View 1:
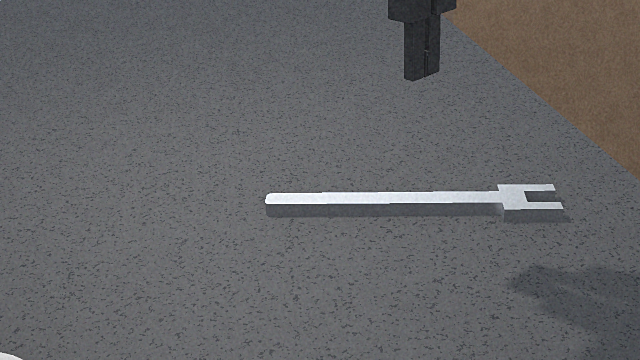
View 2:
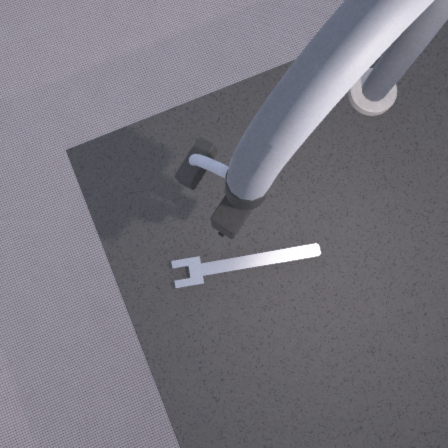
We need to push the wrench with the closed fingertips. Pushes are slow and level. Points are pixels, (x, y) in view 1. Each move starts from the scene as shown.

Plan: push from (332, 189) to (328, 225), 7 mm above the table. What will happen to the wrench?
It slides, and turns counterclockwise by about 25° (seen from above).

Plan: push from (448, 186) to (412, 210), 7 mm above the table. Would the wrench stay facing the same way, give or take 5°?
Yes
